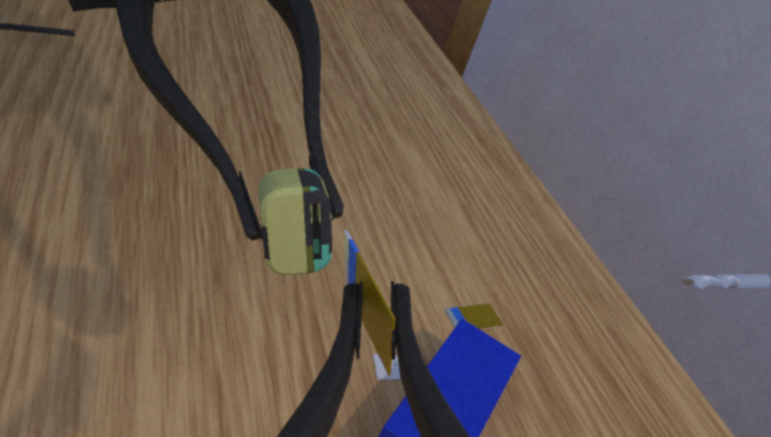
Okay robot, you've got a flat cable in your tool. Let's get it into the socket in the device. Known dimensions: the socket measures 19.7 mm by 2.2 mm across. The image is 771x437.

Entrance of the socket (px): (316, 232)
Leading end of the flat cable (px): (345, 258)
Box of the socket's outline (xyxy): [311, 204, 321, 260]
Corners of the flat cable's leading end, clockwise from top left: (344, 231), (347, 230), (346, 284), (343, 285)
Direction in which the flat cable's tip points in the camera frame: [-0.36, -0.56, 0.75]
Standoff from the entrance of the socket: 23.5 mm
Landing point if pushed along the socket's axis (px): (332, 219)
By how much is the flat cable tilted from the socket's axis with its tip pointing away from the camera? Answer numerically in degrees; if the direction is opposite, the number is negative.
-7
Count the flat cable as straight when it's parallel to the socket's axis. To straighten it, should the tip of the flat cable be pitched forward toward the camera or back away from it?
The tip should be pitched back away from the camera.
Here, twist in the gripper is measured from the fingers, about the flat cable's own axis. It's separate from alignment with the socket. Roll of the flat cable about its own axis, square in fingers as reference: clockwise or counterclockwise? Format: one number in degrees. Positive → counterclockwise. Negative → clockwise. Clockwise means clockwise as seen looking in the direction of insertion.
-2
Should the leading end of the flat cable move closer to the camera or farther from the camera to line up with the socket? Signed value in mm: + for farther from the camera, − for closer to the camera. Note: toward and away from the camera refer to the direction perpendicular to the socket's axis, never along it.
3.0
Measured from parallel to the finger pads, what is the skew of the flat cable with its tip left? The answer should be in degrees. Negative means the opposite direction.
20
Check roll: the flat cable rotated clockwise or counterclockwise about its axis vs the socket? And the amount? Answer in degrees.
0 deg
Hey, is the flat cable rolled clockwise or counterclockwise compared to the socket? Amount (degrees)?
0 deg
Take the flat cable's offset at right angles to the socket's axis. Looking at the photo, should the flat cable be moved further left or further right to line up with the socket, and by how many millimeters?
Further left, 5.9 mm
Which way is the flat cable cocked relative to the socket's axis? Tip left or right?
Left
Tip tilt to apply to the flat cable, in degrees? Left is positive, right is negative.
-6°
